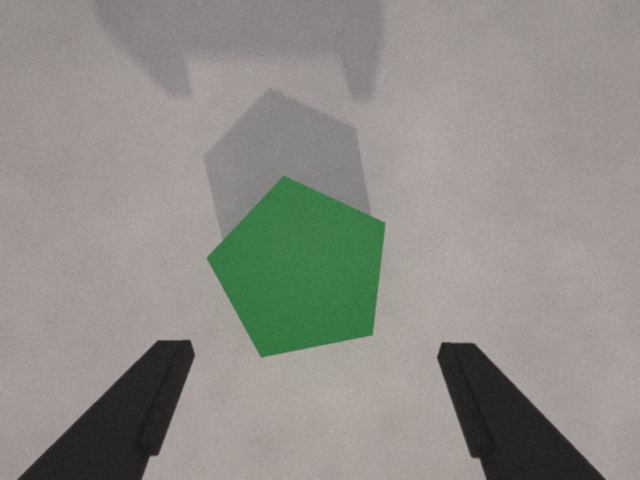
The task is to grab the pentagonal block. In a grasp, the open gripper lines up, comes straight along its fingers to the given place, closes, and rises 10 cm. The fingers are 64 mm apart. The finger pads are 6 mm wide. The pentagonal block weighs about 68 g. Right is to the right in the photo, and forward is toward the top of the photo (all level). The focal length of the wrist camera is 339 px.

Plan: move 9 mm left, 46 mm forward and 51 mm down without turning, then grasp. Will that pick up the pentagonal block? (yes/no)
no
